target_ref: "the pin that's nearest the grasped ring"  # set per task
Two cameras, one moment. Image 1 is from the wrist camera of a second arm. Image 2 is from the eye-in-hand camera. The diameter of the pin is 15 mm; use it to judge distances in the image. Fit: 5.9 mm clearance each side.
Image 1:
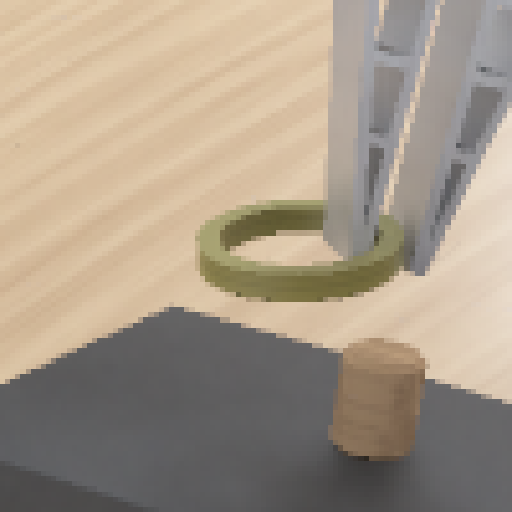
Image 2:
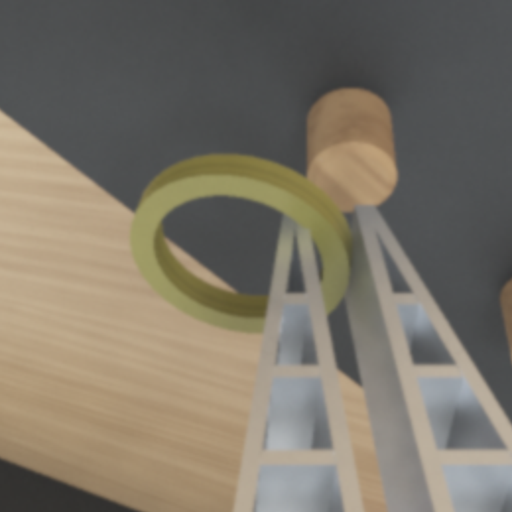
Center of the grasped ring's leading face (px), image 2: (243, 237)

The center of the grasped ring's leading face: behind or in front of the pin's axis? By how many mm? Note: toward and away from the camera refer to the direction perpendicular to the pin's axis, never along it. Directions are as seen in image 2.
1.5 mm in front

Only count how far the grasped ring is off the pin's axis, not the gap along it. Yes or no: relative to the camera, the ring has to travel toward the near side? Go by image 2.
No

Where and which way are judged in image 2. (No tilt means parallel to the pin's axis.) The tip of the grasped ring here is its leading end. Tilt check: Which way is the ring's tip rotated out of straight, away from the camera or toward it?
The tip is rotated 3° toward the camera.
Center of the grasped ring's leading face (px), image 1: (300, 261)
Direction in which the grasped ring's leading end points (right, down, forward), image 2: [0.26, -0.68, 0.69]

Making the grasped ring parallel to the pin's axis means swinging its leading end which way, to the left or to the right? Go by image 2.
Left
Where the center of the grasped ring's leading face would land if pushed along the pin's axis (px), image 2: (248, 175)
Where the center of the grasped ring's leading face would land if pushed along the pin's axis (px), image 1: (288, 348)
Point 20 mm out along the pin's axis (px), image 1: (403, 244)
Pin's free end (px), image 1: (385, 350)
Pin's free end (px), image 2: (351, 183)
